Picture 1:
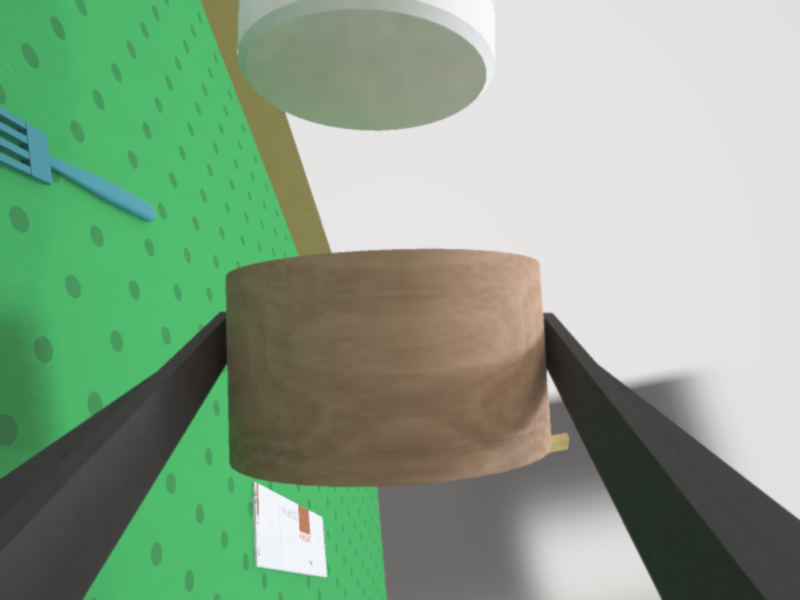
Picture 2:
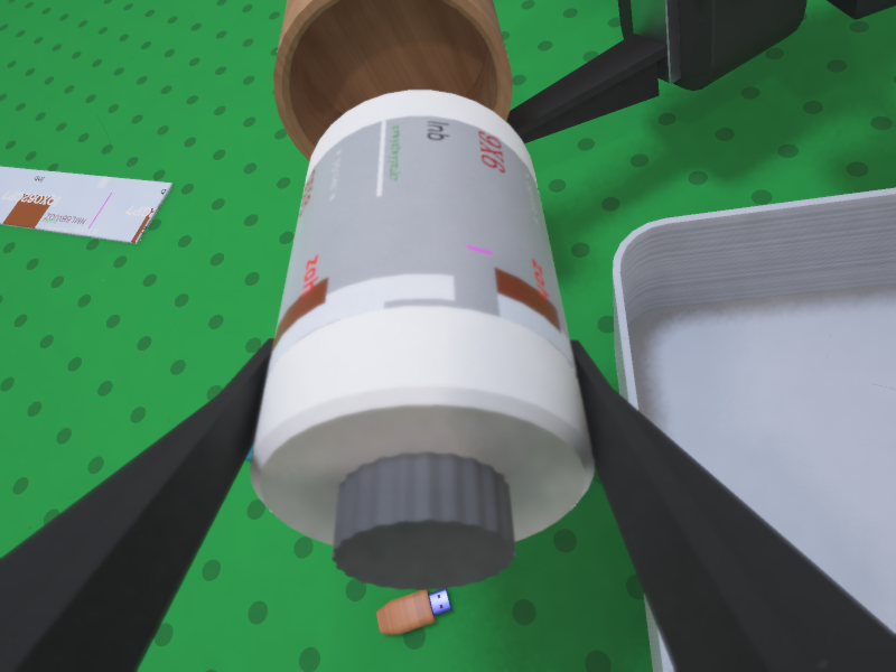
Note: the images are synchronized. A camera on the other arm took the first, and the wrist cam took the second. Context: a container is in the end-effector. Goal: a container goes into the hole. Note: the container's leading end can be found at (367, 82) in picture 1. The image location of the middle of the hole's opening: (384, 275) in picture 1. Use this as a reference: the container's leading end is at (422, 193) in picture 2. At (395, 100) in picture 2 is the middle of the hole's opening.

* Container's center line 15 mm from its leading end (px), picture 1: (368, 27)
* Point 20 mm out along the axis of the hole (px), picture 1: (380, 199)
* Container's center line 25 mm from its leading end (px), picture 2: (422, 252)
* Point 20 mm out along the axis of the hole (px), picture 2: (396, 135)
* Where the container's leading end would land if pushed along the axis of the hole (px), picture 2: (415, 99)
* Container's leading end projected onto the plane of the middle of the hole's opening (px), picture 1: (375, 272)

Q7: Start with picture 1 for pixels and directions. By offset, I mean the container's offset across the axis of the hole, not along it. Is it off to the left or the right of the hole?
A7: left

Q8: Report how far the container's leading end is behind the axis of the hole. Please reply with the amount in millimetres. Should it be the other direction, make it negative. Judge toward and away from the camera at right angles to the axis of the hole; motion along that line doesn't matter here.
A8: -6.3

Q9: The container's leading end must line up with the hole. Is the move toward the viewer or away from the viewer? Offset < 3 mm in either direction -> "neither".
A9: Away

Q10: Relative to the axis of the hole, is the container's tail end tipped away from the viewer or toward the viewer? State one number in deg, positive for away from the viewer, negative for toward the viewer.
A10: 1

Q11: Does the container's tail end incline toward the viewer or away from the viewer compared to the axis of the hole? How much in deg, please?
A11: 1° away

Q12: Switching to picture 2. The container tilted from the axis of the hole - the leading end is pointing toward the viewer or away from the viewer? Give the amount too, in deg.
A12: 2° away

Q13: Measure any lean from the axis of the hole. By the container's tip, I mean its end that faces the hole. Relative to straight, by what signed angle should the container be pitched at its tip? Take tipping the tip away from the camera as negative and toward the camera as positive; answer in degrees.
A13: +2°
